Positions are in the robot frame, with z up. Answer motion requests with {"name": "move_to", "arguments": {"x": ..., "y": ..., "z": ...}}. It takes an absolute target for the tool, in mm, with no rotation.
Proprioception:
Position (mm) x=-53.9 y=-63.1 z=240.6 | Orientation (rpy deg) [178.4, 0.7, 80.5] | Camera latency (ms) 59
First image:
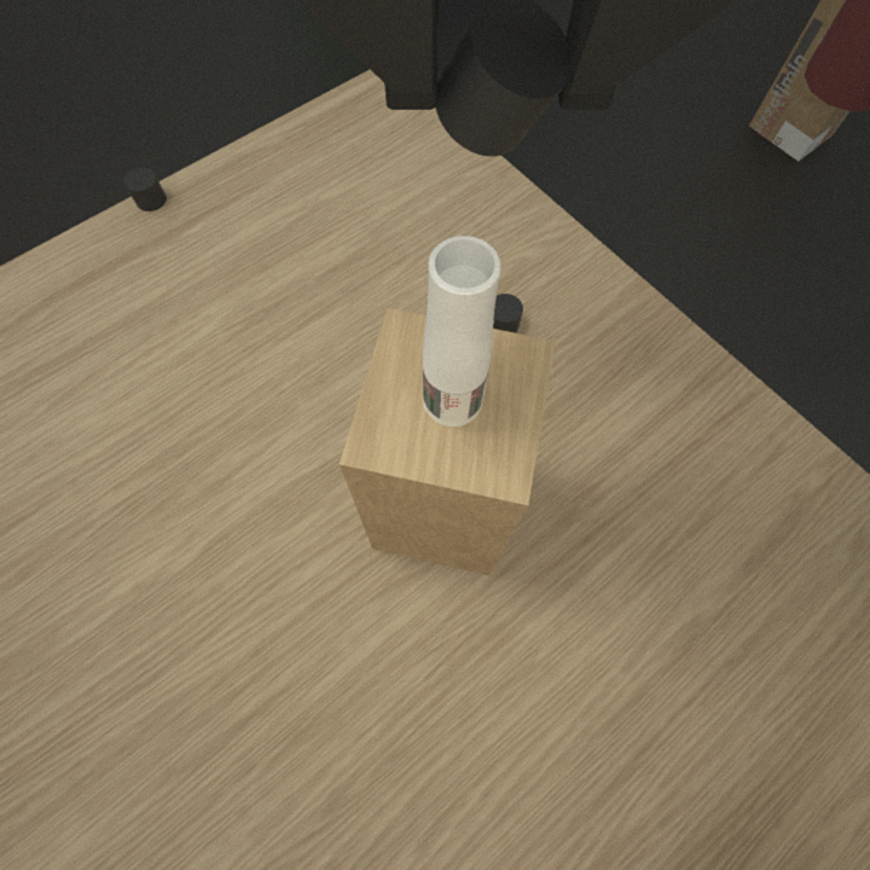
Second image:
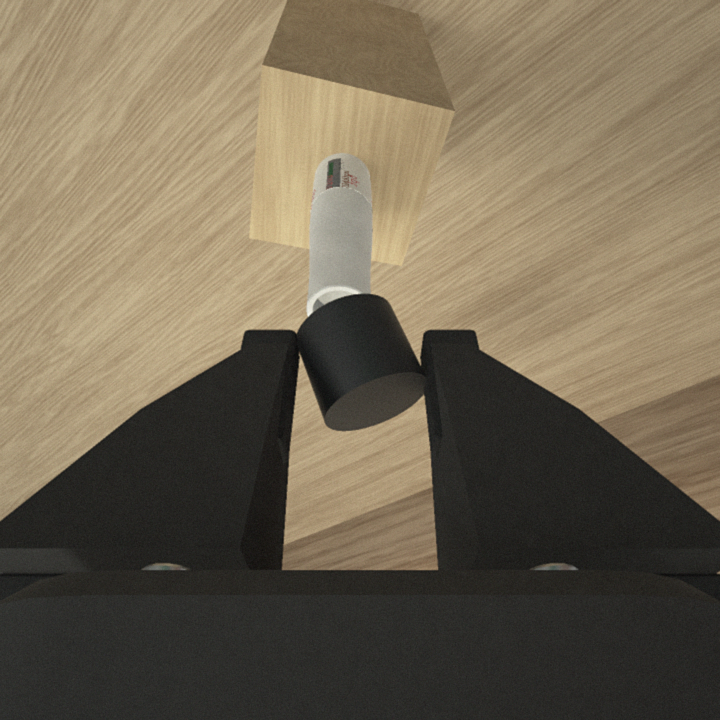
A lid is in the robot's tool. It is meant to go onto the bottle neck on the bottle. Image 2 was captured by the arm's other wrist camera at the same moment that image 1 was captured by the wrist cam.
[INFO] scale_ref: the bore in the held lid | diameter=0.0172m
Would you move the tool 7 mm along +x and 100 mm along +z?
{"name": "move_to", "arguments": {"x": -46.9, "y": -63.1, "z": 340.6}}
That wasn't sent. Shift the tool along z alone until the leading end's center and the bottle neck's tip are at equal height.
{"name": "move_to", "arguments": {"x": -53.9, "y": -63.1, "z": 215.7}}
